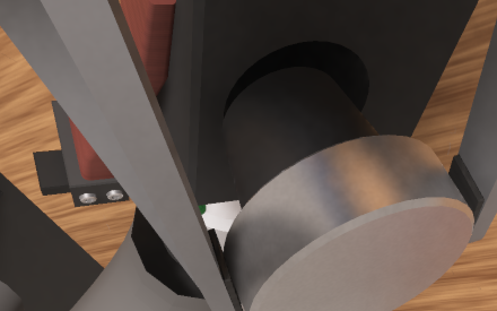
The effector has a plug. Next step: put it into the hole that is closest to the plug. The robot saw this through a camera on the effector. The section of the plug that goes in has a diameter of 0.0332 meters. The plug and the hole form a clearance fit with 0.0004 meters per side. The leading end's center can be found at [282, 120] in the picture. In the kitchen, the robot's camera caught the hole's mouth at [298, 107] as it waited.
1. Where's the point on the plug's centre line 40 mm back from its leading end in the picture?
[360, 270]
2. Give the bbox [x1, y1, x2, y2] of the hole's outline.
[223, 41, 369, 159]
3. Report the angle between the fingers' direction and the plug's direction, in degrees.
90.2 deg
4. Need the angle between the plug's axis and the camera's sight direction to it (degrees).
50.1 deg
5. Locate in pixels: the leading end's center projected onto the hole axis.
[303, 118]
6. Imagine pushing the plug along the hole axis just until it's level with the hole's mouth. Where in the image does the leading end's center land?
[278, 109]
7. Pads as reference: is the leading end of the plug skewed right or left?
Left
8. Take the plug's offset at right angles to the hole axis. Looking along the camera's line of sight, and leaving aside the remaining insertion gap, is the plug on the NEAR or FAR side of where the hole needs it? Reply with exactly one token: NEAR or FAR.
NEAR
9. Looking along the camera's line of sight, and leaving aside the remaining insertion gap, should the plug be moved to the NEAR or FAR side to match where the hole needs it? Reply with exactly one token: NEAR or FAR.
FAR
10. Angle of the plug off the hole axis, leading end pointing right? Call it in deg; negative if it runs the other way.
-3.8
